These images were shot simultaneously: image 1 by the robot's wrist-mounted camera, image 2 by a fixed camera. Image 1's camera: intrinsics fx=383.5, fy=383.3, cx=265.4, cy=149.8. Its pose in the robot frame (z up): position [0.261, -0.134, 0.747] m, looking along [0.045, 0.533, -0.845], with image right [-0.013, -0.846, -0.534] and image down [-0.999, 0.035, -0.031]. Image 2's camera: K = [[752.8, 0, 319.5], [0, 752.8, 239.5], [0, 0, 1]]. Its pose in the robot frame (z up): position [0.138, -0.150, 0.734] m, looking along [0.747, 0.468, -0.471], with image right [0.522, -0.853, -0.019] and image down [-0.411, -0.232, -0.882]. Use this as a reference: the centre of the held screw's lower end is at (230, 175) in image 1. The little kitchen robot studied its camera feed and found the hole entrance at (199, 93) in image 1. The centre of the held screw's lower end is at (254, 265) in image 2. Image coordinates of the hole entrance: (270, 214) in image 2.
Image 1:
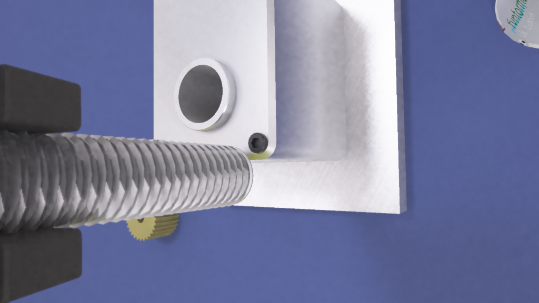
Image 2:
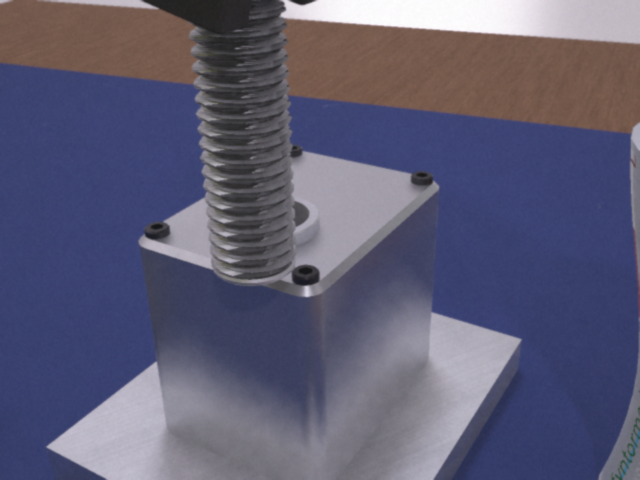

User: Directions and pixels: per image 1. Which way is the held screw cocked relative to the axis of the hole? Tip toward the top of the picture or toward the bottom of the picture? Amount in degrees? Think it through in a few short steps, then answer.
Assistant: Tip at (230, 175)
50 mm back along its center line: (88, 179)
If it were straight, that would be at (89, 180)
The difference has a component of 1.0 px toward the top of the picture
At about 4.57 px/mm, that's 1.0 / 4.57 = 0.2 mm
Its rear end leans asin(0.2 / 50) = 0° that way
Answer: 0 deg
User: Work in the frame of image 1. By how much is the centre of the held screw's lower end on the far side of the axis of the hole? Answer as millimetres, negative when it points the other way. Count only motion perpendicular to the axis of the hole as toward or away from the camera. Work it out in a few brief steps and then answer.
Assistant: Image 1: tip at (230, 175), hole at (199, 93)
Image 2: tip at (254, 265), hole at (270, 214)
Let g be the gap along the axis, d the offset away from image 1's camera, and s the offset downward in image 1
s ≈ 26.7 mm
In image 1 it looks -14.9 mm out along the axis: 0.68 g + 0.72 d - 0.1 s = -14.9
In image 2 it looks -4.4 mm across the axis (right is positive): -0.71 d - 0.7 s = -4.4
Solving: g = 3.3 mm, d = -20.1 mm
Answer: -20.1
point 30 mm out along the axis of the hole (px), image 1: (130, 78)
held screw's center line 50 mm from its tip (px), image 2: (239, 49)
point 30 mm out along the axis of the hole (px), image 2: (264, 108)
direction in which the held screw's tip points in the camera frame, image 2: [0.02, 0.88, 0.47]
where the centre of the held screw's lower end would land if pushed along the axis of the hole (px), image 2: (255, 277)
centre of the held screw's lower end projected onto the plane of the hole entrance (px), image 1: (235, 175)
